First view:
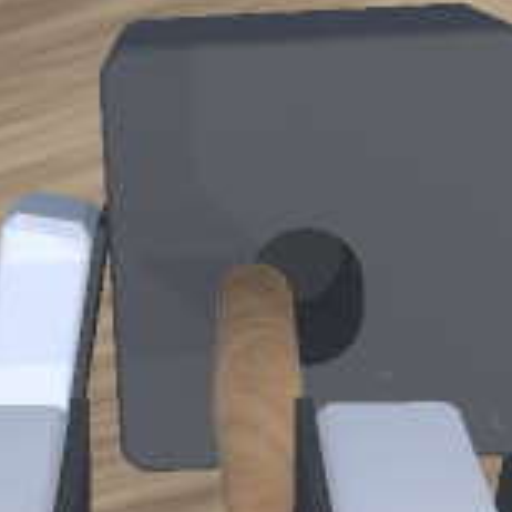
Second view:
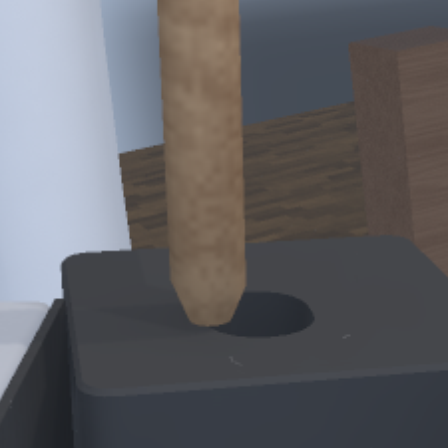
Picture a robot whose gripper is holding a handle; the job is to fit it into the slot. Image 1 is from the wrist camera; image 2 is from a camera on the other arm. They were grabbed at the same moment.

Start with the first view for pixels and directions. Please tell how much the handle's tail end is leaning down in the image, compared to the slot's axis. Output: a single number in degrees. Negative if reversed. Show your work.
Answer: Leading end at (255, 303)
50 mm back along its center line: (260, 436)
If it were straight, that would be at (272, 423)
The difference has a component of 13.9 px down in the image
At about 12.11 px/mm, that's 13.9 / 12.11 = 1.1 mm
Its tail end leans asin(1.1 / 50) = 1° that way, so its leading end points up in the image
=> 1
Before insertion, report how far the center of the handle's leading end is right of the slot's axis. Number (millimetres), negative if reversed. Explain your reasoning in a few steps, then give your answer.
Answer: Leading end at (255, 303), slot at (305, 297)
Gap along the axis ≈ 0.2 mm
Pushed straight in, it lands at (255, 302)
Its miss has a component of 50.7 px left
Scale that way ≈ 9.66 px/mm
Offset = 50.7 / 9.66 = 5.2 mm
=> -5.2
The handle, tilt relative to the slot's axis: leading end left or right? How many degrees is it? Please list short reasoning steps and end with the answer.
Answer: Leading end at (255, 303)
50 mm back along its center line: (260, 436)
If it were straight, that would be at (272, 423)
The difference has a component of 11.6 px left
At about 12.43 px/mm, that's 11.6 / 12.43 = 0.9 mm
Its tail end leans asin(0.9 / 50) = 1° that way, so its leading end points right
=> right, 1°
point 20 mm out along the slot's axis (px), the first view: (316, 337)
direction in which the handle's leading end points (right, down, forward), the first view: [0.04, -0.25, 0.97]
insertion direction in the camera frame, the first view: [0.02, -0.23, 0.97]
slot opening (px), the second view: (256, 313)
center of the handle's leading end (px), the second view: (209, 315)
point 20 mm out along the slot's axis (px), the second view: (255, 131)
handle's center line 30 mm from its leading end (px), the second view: (198, 33)
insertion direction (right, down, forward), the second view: [0.00, 0.94, 0.34]
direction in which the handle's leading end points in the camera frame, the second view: [0.01, 0.93, 0.37]
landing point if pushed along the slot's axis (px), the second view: (209, 317)
